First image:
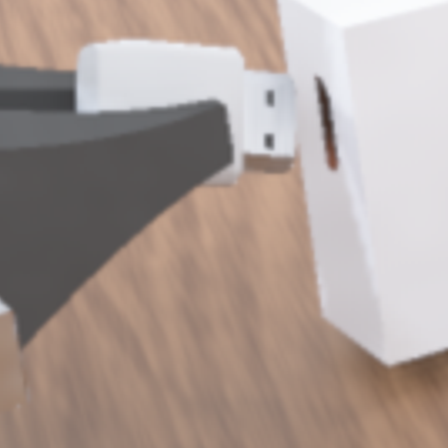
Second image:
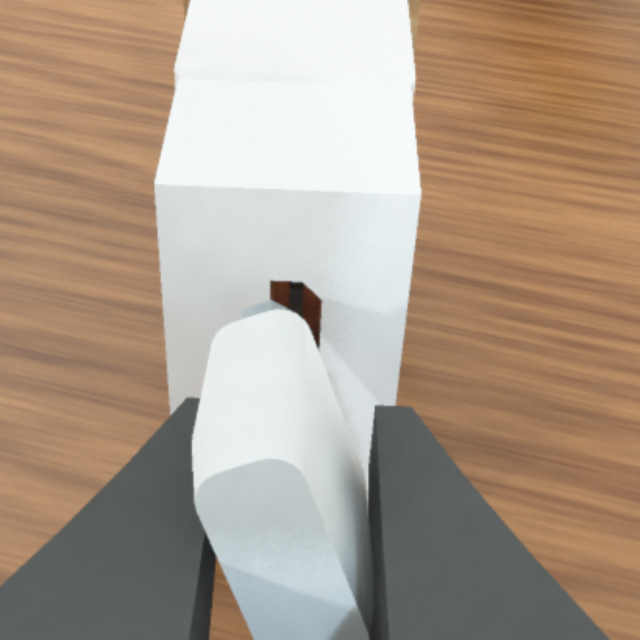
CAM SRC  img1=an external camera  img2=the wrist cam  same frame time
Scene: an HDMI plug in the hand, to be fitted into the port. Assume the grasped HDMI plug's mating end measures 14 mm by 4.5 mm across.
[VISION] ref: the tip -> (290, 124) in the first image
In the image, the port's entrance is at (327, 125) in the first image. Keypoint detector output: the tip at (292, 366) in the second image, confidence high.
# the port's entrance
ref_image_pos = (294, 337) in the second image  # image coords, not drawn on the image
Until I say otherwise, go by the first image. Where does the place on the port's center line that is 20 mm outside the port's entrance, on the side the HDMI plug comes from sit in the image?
(197, 159)
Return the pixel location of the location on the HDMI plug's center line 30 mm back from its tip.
(91, 106)
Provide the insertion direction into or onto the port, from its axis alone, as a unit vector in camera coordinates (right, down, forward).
[0.84, -0.27, 0.47]
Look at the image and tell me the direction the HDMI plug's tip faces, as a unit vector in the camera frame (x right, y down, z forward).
[0.81, 0.05, 0.58]
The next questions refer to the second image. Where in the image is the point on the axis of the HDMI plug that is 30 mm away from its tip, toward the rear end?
(284, 568)
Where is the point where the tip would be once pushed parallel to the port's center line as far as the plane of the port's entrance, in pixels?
(294, 325)
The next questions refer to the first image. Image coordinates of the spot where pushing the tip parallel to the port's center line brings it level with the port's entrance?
(326, 114)
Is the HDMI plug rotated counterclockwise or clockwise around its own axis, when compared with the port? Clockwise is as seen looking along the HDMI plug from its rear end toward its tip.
counterclockwise
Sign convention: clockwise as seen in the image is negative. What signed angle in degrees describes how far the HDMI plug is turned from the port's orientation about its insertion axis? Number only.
21
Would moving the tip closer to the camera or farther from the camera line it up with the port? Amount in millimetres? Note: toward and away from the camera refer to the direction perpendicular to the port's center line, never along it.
farther, 0.5 mm
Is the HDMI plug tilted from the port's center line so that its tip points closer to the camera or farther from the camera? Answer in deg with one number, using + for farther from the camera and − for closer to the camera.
8
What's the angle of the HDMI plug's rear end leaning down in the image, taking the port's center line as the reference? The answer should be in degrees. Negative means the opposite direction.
-18
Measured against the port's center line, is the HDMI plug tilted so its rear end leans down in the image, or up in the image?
up
